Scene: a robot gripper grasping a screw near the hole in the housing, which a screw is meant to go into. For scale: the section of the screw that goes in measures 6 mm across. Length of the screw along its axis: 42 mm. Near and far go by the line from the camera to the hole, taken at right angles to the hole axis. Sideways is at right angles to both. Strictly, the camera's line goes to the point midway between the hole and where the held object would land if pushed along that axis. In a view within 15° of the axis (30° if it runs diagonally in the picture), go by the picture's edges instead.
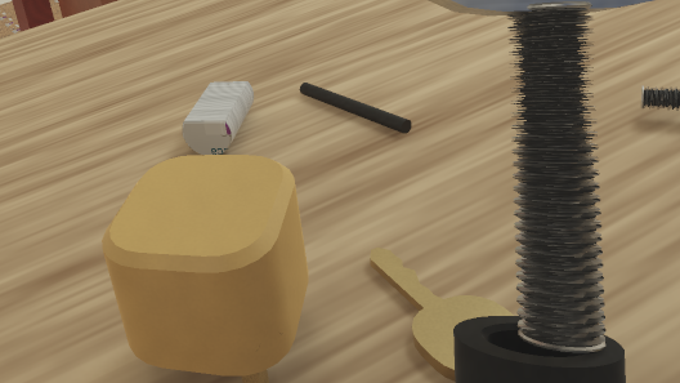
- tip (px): (560, 341)
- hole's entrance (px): (534, 338)
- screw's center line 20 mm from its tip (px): (551, 78)
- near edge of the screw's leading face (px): (562, 353)
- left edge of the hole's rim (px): (486, 332)
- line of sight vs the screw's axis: 73°
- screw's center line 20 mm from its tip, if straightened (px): (551, 78)
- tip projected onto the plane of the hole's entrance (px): (561, 343)
